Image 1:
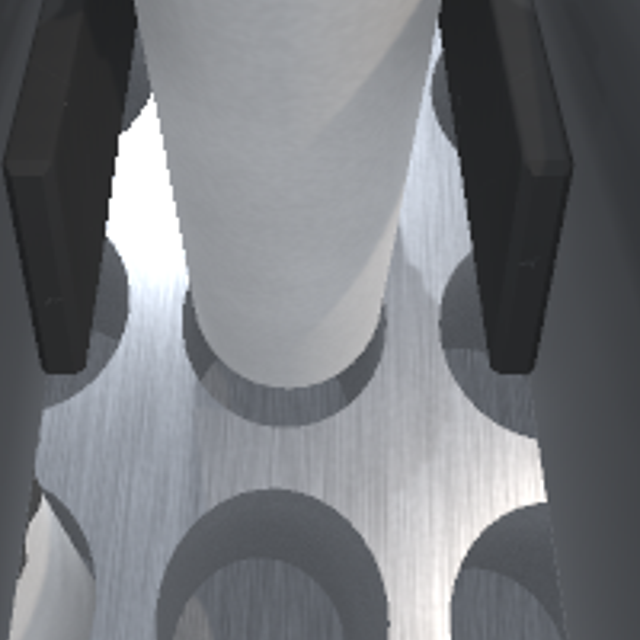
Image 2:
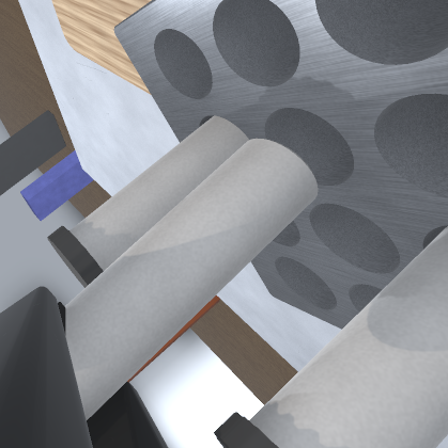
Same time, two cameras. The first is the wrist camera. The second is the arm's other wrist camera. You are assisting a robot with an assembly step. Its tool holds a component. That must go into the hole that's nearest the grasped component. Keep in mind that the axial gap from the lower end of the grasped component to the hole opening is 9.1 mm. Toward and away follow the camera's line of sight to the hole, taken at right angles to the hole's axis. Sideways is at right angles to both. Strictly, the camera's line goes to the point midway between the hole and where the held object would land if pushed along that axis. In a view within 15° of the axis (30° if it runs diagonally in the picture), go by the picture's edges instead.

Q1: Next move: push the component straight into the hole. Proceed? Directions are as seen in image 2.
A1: Not yet. Swing the component's back end 2° up in the image, pivoting on its tip. Then slide it straight in.
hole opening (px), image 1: (284, 317)
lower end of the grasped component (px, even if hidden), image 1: (287, 291)
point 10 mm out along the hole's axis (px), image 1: (288, 290)
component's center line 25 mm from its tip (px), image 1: (287, 207)
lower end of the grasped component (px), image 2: (280, 169)
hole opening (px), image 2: (305, 147)
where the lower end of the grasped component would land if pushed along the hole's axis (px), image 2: (305, 147)
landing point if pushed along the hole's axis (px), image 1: (284, 316)
